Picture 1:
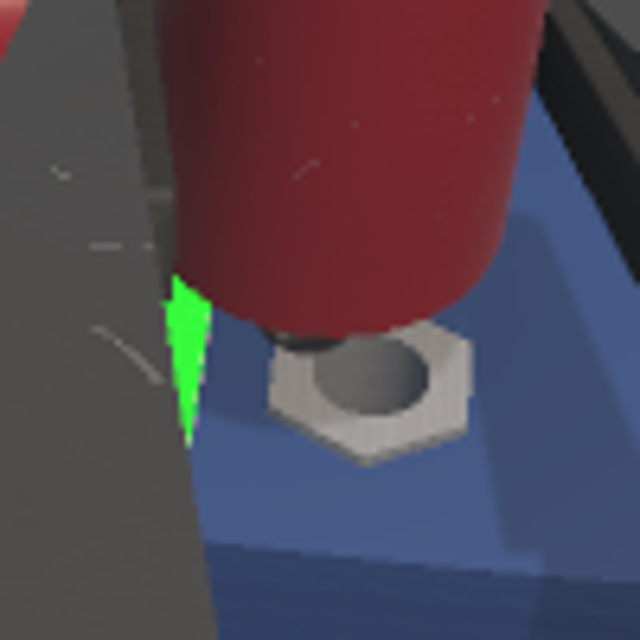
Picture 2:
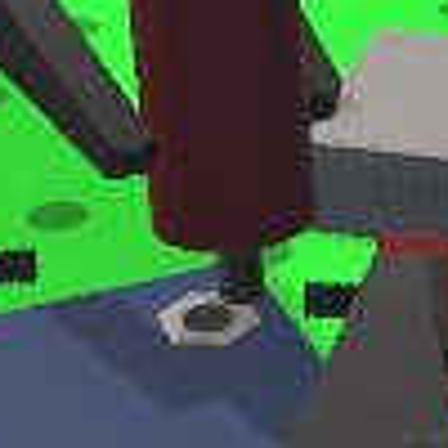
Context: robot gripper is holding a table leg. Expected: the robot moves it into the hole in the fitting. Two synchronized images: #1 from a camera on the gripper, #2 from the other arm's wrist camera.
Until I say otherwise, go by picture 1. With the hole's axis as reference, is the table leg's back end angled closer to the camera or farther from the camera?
Closer
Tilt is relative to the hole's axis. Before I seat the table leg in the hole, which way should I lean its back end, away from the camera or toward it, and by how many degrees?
Away from the camera, by 5 degrees.
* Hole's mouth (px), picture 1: (371, 373)
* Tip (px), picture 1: (304, 318)
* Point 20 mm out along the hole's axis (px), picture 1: (397, 182)
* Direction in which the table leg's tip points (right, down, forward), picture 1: [-0.03, 0.78, 0.63]
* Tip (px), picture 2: (243, 295)
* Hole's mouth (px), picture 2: (208, 317)
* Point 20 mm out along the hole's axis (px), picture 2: (203, 212)
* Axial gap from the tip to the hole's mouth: 4 mm
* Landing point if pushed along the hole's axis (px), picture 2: (243, 314)
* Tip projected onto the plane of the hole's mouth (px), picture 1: (300, 352)
